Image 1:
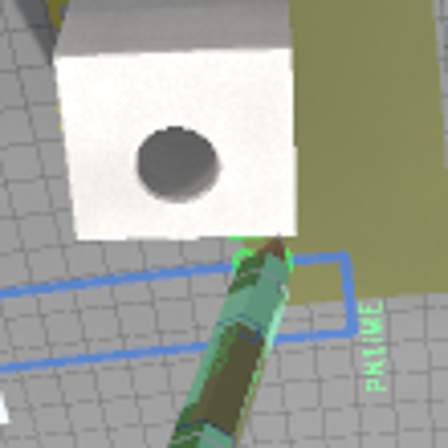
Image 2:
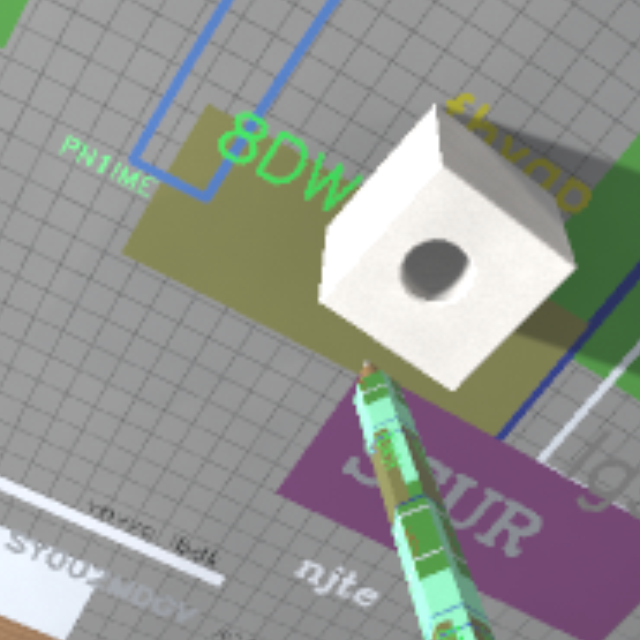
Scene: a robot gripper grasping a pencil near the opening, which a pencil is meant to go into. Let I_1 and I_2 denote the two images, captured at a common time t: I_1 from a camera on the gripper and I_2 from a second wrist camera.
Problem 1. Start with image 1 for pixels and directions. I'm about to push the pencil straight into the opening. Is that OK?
No. Tilt the pencil's tail end 10° right and 2° to the far side, pivoting on its leading end. Shift the pencil 18.5 mm left and 3.2 mm to the near side. Then slide it straight in.
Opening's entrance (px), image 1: (176, 164)
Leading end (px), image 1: (279, 237)
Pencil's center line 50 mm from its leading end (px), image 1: (222, 395)
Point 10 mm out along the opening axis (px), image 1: (173, 190)
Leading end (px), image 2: (367, 363)
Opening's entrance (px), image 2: (437, 272)
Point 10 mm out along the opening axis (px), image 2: (438, 293)
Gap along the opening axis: 19.5 mm
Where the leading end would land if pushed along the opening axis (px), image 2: (368, 319)
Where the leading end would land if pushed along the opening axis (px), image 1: (277, 184)
